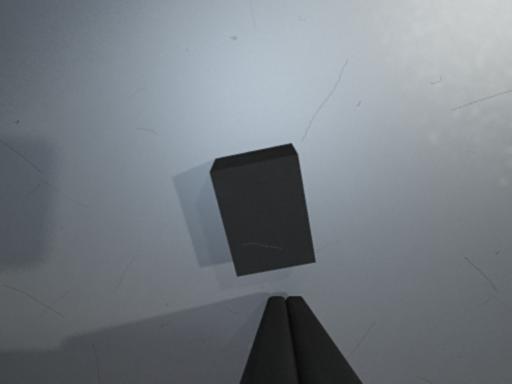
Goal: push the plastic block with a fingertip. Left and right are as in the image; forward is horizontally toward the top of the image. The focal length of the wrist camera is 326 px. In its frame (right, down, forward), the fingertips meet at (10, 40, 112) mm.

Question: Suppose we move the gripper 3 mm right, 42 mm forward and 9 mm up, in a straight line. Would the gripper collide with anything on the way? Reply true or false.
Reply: true

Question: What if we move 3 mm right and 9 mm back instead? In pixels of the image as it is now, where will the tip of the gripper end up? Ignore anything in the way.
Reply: (291, 329)

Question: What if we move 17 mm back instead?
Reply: (283, 348)
